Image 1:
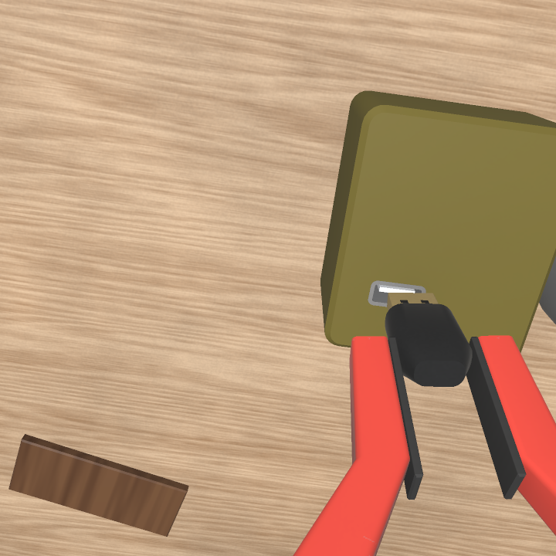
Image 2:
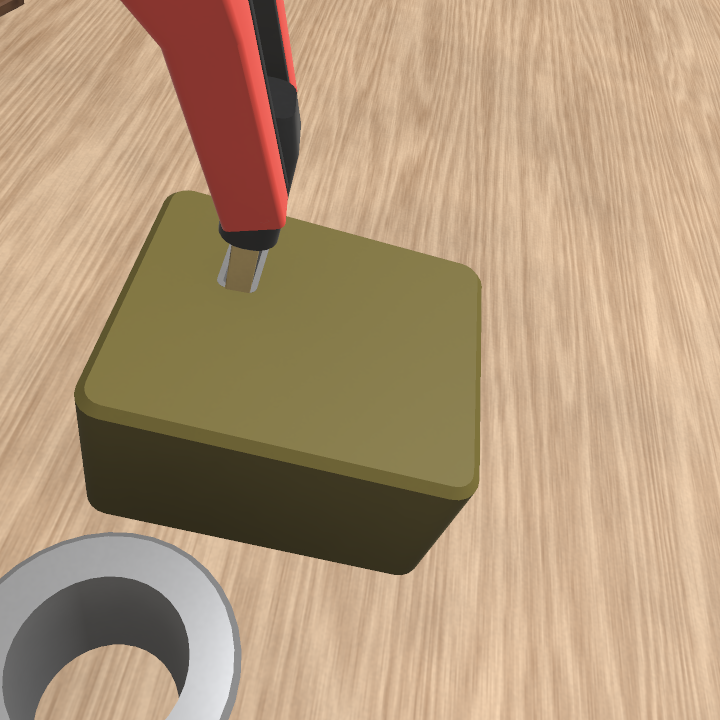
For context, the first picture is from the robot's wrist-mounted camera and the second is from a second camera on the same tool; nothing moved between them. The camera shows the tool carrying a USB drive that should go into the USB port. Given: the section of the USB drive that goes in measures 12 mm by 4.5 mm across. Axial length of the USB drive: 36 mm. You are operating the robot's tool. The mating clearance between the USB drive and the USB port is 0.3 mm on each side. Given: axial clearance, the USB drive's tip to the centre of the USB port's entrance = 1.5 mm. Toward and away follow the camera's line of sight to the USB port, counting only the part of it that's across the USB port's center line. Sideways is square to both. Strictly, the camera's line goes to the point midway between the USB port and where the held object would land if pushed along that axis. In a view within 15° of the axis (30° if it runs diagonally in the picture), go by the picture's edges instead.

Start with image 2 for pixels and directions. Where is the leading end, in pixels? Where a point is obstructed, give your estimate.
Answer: [240, 268]

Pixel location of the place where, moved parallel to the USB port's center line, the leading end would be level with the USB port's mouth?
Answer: [239, 274]

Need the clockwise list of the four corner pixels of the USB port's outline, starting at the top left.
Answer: [238, 236], [264, 243], [250, 289], [222, 281]

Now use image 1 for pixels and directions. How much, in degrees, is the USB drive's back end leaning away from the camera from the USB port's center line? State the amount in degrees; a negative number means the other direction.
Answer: -2.0

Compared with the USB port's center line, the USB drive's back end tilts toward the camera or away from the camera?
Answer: Toward

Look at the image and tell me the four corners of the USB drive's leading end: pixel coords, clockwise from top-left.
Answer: [387, 292], [433, 292], [431, 308], [386, 307]

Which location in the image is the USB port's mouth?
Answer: [396, 295]

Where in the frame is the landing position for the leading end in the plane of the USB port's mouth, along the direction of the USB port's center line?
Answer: [408, 297]

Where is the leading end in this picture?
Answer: [409, 300]

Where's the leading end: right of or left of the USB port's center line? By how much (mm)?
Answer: Right, 2.8 mm

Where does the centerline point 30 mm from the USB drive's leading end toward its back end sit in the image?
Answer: [433, 359]

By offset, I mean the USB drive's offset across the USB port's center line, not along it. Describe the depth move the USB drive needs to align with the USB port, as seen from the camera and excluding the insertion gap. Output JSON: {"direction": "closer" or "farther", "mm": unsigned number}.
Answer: {"direction": "closer", "mm": 1.8}

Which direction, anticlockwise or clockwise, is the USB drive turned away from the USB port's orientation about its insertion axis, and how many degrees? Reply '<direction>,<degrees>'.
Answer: anticlockwise,7.4

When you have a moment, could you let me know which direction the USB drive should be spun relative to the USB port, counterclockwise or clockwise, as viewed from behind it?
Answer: Clockwise

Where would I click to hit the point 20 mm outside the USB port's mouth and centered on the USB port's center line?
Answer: [410, 333]

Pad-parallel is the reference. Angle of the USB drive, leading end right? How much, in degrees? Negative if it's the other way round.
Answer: +2.5

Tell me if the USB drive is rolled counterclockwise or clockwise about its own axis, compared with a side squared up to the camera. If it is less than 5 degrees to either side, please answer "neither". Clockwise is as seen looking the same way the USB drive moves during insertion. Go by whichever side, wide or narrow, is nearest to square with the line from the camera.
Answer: Clockwise

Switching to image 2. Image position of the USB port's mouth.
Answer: [244, 262]

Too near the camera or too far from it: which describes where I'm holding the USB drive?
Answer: Too near the camera.

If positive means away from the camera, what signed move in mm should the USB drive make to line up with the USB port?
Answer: +3.3 mm
